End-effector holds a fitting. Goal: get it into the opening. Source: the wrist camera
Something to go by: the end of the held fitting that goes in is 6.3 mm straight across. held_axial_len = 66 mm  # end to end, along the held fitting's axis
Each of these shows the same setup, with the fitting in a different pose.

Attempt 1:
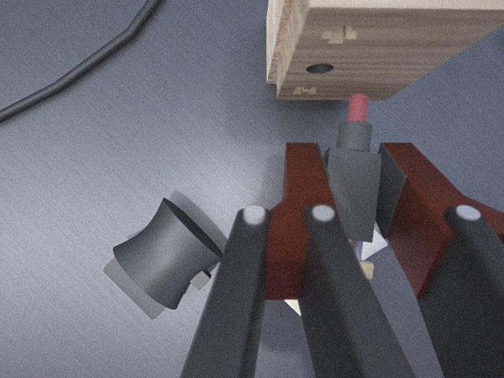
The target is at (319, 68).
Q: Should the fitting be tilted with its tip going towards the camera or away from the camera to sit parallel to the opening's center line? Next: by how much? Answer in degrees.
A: Towards, 7 degrees
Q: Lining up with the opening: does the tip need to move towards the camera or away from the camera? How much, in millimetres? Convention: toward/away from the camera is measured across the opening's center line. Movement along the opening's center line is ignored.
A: Towards, 19.8 mm
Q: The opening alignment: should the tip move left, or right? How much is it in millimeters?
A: Left, 11.8 mm
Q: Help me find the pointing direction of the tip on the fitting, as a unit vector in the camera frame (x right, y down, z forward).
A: [0.15, -0.98, 0.10]

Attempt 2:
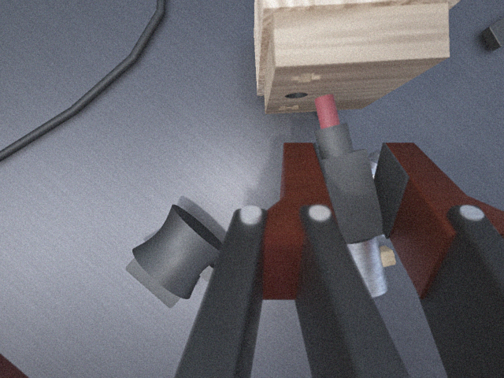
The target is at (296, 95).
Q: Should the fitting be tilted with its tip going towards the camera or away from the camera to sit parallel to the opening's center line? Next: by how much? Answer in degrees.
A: Away, 4 degrees
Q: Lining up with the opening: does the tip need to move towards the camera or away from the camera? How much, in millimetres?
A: Away, 3.9 mm
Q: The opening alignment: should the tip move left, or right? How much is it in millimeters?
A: Left, 8.9 mm
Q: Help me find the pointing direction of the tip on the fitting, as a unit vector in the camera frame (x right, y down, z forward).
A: [-0.25, -0.97, -0.08]

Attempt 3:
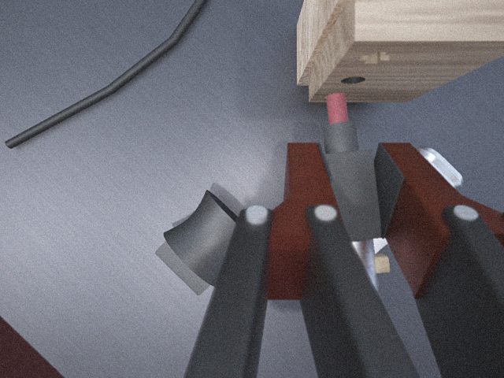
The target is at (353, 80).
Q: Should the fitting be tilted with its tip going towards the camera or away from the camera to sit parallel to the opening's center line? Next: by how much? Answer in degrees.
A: Towards, 2 degrees
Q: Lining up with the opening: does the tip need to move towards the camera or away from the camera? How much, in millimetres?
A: Away, 1.9 mm
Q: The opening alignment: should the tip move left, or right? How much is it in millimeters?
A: Right, 5.6 mm
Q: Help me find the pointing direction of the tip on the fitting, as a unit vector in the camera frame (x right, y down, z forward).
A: [-0.10, -0.99, 0.03]

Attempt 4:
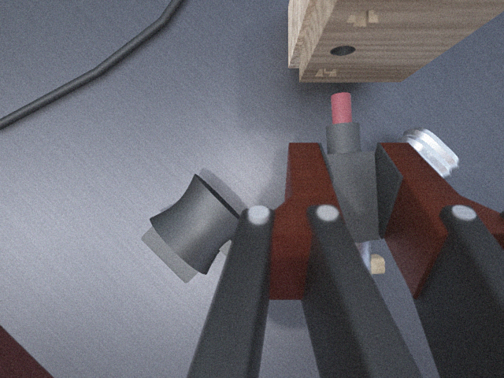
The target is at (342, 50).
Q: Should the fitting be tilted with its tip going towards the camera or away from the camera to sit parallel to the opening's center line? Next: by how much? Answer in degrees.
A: Away, 1 degree
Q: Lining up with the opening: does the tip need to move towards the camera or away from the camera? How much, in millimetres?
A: Towards, 2.4 mm
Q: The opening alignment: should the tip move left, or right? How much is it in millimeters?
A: Right, 0.6 mm
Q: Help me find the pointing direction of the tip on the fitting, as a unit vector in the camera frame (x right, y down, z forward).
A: [-0.06, -1.00, -0.02]

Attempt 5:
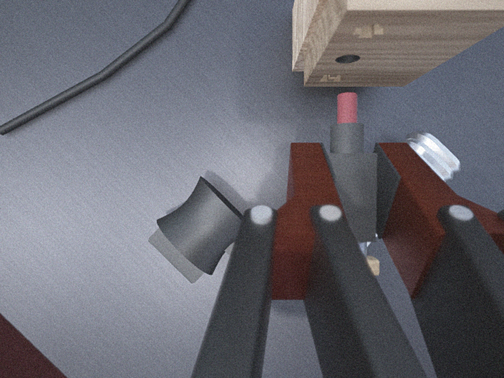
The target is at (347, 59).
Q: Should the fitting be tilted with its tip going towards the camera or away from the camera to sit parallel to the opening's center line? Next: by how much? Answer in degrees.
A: 0 degrees
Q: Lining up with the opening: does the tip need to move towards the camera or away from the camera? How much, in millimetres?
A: 0.0 mm
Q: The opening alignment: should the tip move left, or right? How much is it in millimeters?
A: 0.0 mm
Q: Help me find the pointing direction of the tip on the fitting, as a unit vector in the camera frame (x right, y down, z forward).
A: [0.00, -1.00, -0.03]
